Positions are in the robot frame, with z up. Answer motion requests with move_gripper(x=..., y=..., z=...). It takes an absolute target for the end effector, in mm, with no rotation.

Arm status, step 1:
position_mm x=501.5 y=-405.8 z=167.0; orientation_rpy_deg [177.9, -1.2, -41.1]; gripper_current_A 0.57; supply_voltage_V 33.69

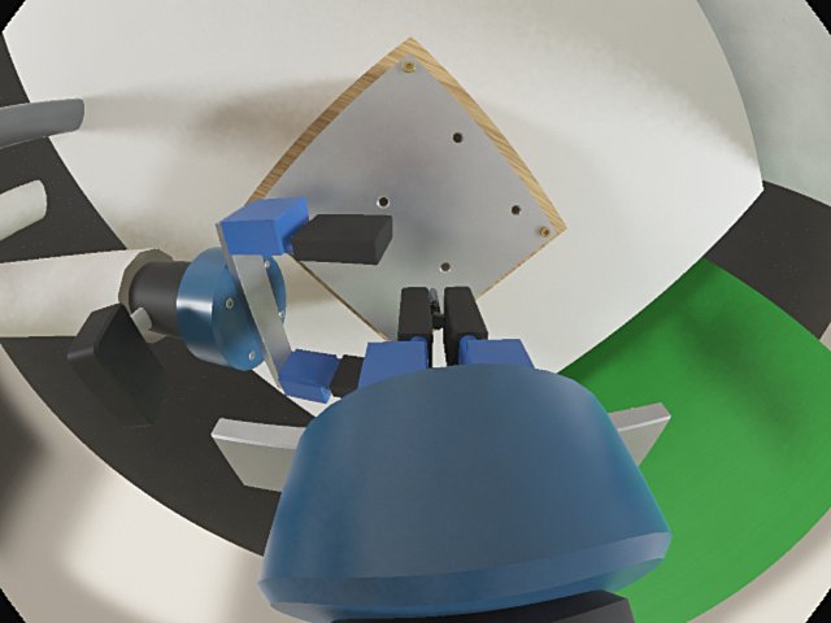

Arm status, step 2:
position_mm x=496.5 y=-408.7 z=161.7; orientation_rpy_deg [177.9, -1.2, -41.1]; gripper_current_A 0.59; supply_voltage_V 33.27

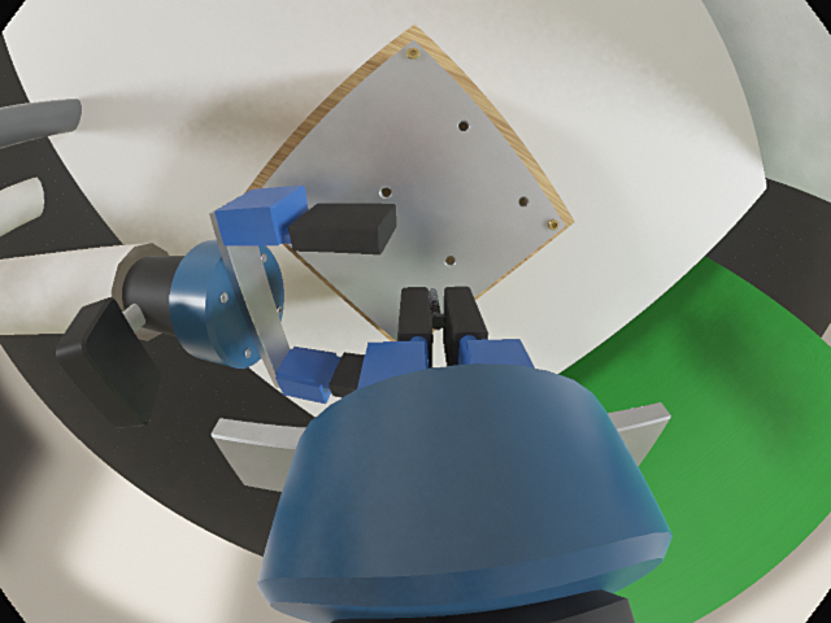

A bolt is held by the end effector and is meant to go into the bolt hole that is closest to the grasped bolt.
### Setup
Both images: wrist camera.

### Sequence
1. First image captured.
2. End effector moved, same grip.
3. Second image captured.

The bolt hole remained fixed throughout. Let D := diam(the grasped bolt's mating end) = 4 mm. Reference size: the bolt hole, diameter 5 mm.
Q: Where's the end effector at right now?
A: x=496.5 y=-408.7 z=161.7
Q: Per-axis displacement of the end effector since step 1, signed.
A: x=-5.0 y=-2.9 z=-5.3
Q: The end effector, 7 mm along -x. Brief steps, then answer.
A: Now at x=496.5 y=-408.7 z=161.7
Move by x=-7.0 y=0.0 z=0.0
x: 496.5 - 7.0 = 489.5
y: -408.7 + 0.0 = -408.7
z: 161.7 + 0.0 = 161.7
So: move_gripper(x=489.5, y=-408.7, z=161.7)
